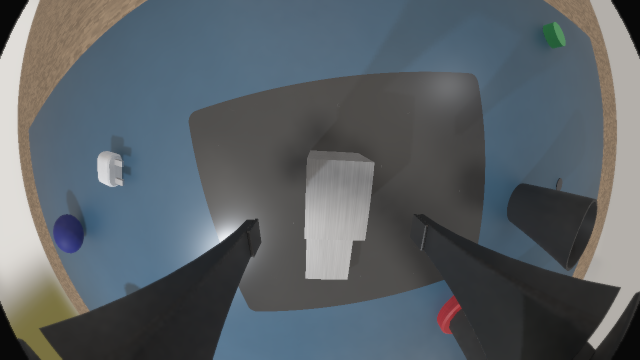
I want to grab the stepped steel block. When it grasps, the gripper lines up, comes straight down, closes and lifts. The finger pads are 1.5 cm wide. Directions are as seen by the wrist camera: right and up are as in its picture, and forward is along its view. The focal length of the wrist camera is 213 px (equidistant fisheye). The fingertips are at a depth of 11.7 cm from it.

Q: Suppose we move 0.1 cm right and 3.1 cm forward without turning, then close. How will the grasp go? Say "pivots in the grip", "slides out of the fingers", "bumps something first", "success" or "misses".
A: success

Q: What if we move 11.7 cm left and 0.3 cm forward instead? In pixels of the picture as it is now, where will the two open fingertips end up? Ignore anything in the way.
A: (129, 216) and (219, 224)

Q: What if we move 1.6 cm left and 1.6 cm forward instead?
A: (243, 224) and (379, 221)
